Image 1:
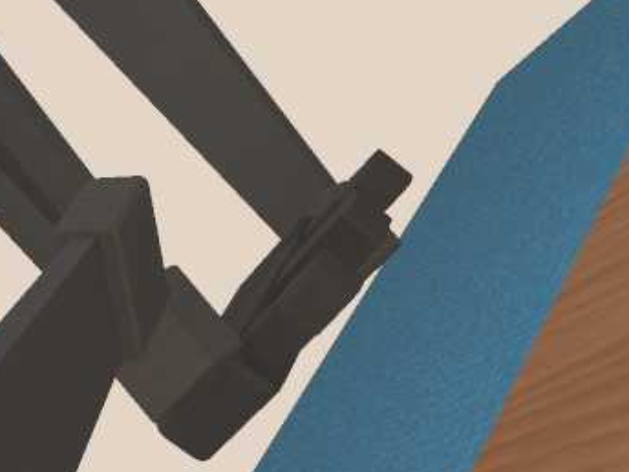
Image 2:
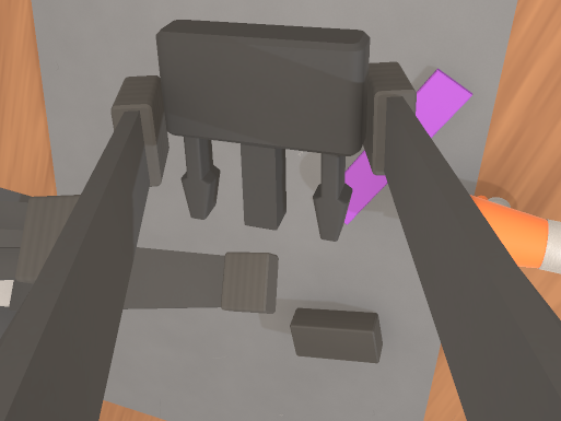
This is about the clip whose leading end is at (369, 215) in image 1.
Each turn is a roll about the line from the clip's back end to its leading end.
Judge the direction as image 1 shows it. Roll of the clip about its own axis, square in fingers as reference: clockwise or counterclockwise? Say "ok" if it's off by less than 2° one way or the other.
counterclockwise

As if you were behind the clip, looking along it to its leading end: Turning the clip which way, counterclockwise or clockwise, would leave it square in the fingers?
counterclockwise

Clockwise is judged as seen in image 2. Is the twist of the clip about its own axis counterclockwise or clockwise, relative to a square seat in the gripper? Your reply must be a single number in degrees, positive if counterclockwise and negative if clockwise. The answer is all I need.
-19

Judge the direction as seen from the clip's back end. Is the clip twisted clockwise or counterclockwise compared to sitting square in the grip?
clockwise
